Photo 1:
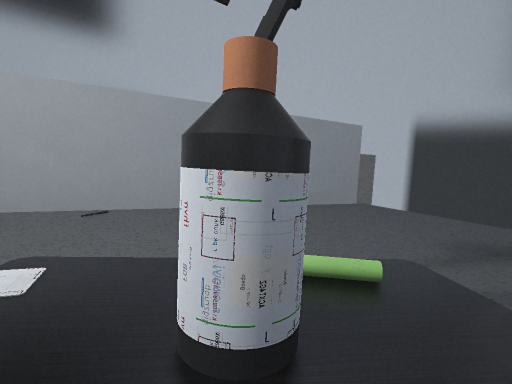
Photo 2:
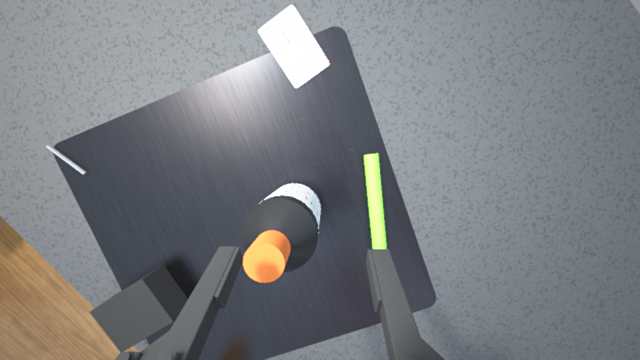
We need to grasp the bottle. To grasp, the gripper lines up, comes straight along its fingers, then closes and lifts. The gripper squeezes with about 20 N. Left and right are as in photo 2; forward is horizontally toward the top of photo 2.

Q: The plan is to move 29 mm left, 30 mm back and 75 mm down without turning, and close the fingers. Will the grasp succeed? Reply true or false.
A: true

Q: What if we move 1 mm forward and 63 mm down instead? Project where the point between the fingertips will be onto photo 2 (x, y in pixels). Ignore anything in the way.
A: (311, 218)

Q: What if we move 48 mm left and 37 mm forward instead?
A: (216, 189)
